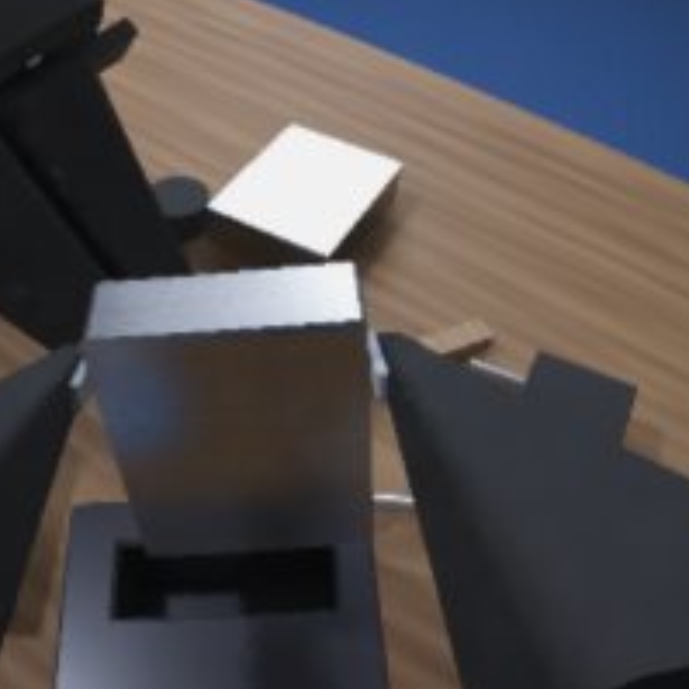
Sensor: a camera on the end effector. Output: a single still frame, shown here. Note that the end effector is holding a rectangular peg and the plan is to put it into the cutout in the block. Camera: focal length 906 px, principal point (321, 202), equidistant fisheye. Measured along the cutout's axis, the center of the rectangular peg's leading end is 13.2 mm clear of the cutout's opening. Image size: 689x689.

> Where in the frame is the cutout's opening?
(224, 576)

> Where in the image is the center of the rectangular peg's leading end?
(259, 521)

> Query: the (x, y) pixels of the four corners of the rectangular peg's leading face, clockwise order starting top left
(158, 501), (360, 487), (367, 540), (155, 554)

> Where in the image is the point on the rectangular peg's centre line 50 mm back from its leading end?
(226, 327)

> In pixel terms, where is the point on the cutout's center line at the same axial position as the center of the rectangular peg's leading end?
(217, 545)

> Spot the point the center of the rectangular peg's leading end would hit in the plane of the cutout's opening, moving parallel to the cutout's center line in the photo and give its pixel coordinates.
(264, 554)

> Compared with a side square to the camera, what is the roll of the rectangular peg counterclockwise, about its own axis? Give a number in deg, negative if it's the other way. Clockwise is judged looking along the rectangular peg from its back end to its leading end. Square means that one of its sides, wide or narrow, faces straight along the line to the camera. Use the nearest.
-7

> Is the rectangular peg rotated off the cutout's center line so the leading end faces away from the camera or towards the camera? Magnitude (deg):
towards, 6 degrees

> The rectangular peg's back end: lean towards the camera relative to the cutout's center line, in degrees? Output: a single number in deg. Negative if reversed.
-6

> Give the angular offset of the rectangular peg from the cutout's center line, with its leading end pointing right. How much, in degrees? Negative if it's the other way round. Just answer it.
1

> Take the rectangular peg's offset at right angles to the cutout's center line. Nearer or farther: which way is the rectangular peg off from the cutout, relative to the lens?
Farther

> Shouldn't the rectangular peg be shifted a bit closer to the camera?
Yes

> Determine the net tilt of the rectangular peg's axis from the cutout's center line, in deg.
6 degrees
